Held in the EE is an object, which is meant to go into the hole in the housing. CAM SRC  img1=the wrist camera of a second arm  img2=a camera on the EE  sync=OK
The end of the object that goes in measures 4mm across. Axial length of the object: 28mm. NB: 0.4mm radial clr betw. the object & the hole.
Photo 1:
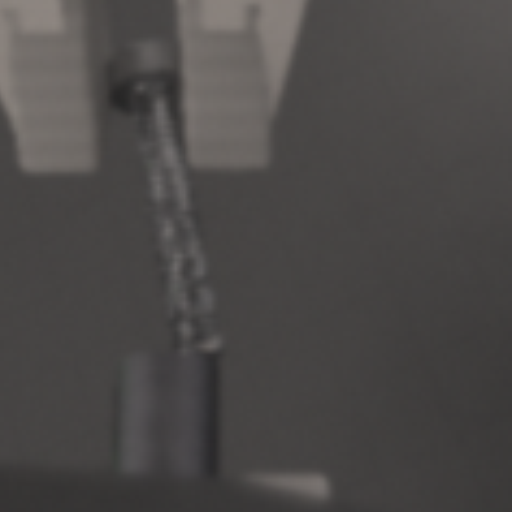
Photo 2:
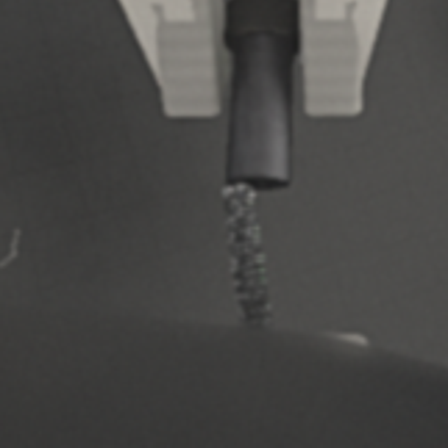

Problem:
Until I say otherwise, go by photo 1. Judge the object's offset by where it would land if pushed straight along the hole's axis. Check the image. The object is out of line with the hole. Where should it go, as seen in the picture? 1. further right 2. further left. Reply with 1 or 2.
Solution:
2

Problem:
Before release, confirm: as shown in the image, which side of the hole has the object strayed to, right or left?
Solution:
Right

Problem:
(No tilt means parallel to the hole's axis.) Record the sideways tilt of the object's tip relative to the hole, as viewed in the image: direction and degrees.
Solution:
Right, 11°

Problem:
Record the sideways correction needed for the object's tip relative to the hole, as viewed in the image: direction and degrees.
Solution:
Left, 11°

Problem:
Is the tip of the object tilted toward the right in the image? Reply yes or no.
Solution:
yes
